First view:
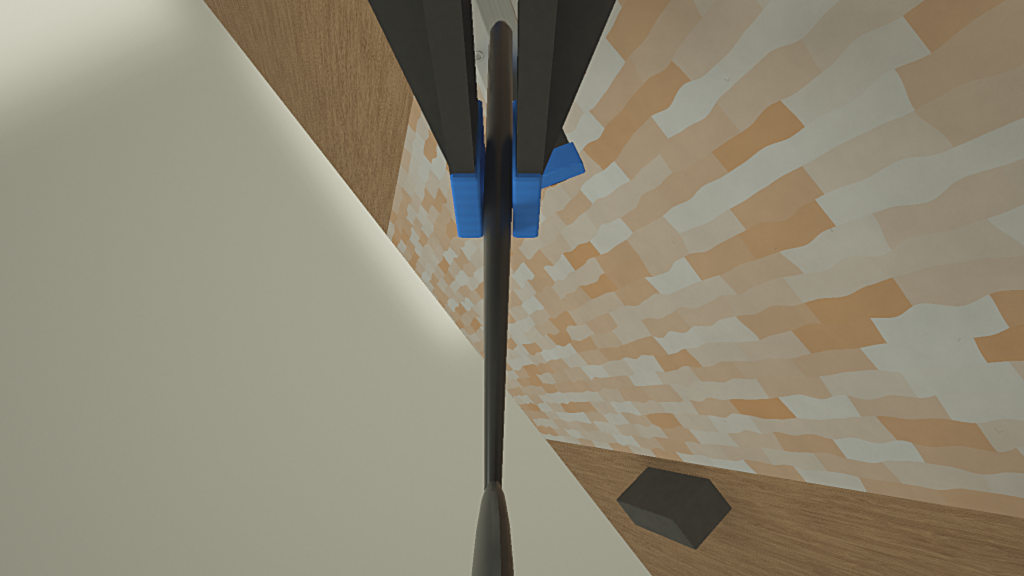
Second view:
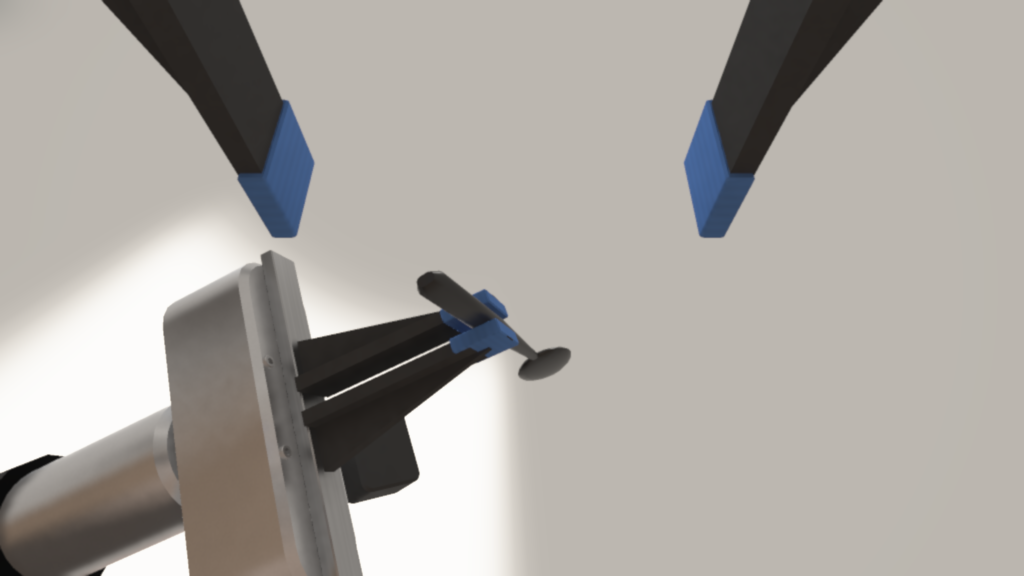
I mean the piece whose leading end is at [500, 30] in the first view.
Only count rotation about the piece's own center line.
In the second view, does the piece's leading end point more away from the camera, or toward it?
Toward
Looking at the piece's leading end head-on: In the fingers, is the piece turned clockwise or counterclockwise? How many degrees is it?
Counterclockwise, 7°
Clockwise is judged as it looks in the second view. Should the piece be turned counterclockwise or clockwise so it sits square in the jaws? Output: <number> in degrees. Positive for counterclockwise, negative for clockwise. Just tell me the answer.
-7
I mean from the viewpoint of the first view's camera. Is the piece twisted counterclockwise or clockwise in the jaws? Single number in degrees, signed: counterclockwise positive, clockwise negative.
-7
